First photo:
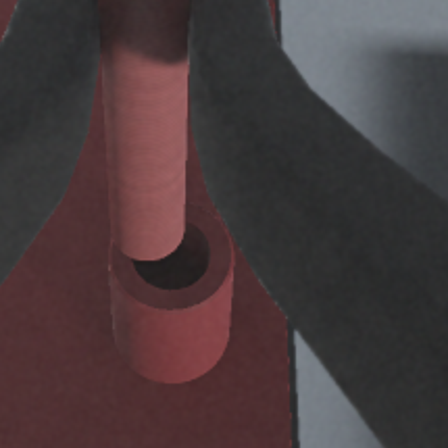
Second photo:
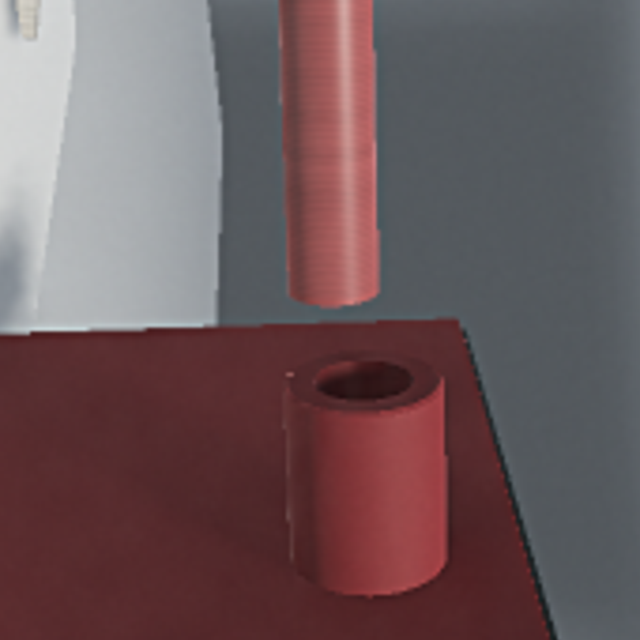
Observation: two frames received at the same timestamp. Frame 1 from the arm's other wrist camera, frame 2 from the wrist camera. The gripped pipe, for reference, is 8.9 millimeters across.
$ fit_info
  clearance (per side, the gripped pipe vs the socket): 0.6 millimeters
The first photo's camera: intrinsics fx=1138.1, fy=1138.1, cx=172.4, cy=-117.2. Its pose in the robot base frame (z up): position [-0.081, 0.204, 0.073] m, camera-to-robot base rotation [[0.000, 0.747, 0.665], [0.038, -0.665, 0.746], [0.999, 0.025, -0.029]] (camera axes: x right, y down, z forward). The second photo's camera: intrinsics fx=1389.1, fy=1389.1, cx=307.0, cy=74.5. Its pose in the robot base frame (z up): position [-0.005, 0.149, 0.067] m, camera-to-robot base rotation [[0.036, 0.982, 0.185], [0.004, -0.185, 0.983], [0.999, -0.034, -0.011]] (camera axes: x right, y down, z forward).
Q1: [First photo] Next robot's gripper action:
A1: Move the gripped pipe 2.9 mm right and 2.6 mm farther from the camera. Then slide it straight in.

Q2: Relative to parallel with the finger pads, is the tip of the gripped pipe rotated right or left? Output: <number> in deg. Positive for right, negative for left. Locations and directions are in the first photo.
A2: 0

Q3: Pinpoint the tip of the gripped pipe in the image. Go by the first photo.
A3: (147, 227)

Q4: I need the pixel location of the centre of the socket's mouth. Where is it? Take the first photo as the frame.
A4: (171, 253)

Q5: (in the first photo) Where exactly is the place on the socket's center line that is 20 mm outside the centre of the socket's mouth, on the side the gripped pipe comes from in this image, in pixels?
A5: (171, 162)

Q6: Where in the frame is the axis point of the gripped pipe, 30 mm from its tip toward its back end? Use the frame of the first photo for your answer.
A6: (144, 67)

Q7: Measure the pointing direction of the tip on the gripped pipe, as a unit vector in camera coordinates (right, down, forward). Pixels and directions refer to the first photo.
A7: [-0.01, 0.75, 0.66]

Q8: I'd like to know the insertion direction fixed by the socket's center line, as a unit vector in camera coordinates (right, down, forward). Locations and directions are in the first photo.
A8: [0.00, 0.75, 0.67]

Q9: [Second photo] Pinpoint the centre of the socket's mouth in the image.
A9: (363, 379)

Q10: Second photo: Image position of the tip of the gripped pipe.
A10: (333, 290)

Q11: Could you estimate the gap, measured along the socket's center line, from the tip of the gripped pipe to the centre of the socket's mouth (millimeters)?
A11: 10.6 mm

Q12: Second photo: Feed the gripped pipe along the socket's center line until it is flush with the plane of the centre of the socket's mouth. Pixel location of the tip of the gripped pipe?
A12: (336, 392)

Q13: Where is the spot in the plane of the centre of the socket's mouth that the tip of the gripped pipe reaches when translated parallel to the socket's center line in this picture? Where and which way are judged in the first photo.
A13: (148, 272)

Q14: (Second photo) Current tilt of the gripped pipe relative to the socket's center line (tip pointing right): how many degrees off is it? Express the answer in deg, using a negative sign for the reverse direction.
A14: 0
